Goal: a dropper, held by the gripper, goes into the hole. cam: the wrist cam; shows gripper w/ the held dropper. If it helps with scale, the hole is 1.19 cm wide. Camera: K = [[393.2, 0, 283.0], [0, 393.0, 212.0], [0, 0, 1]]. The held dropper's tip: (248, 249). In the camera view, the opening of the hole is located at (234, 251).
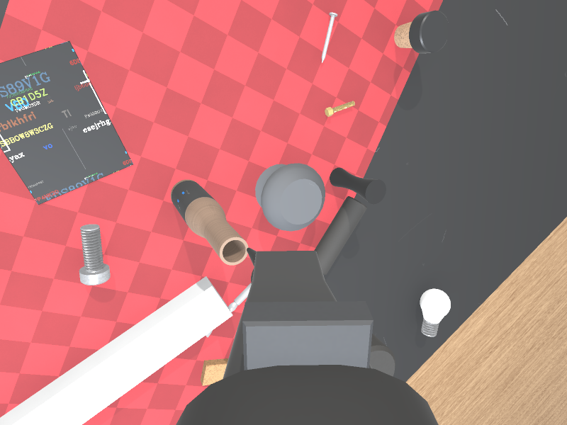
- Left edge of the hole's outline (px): (222, 253)
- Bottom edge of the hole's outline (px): (234, 262)
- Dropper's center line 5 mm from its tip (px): (252, 253)
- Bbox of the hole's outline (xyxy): [222, 240, 245, 262]
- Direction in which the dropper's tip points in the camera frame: [-0.42, -0.29, 0.86]
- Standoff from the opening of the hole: 0.2 mm
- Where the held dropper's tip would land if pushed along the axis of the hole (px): (248, 249)
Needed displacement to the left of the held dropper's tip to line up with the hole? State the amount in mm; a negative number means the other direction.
+7.5
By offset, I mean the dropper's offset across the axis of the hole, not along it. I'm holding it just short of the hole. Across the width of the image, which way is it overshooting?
To the right.
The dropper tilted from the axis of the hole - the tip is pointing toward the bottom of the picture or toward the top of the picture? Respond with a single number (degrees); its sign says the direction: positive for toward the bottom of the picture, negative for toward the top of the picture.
0
